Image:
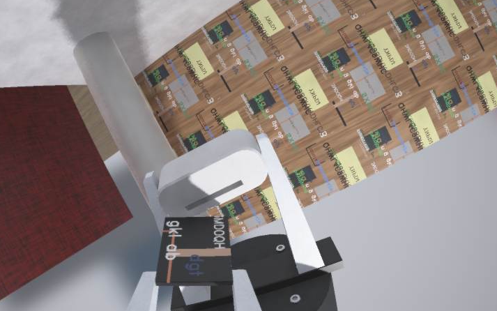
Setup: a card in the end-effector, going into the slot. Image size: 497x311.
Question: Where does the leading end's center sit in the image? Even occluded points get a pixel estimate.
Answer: [196, 218]
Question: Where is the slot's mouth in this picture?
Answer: [213, 195]
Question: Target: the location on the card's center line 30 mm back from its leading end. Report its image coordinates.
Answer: [194, 279]
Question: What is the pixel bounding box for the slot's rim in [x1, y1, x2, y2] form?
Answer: [184, 179, 243, 211]
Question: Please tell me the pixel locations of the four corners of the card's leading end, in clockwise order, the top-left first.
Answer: [165, 216], [227, 215], [227, 220], [165, 221]
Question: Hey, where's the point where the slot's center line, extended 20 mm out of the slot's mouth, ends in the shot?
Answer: [217, 229]
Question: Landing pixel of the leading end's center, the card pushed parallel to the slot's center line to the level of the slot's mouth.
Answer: [196, 211]
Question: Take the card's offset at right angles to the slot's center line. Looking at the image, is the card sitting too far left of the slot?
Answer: Yes
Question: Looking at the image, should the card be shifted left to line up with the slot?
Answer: No
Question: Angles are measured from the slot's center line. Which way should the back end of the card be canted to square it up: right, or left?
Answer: It should be canted right.
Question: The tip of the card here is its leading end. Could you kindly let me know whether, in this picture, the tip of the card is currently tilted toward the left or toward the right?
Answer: The tip is tilted toward the right.
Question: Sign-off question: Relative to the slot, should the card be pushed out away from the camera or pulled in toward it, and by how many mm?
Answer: In toward the camera, 7.1 mm
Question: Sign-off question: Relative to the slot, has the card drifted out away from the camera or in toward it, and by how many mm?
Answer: Out away from the camera, 7.1 mm
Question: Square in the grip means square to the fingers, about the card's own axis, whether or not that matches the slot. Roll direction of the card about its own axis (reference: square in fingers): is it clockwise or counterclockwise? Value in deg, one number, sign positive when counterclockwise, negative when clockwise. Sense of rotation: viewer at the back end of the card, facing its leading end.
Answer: 0
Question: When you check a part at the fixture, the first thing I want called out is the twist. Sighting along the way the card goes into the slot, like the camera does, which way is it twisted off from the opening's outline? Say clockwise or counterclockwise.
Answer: clockwise
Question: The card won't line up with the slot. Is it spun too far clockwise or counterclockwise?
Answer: It's spun 27° too far clockwise.
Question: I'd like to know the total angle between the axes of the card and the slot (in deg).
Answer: 3°
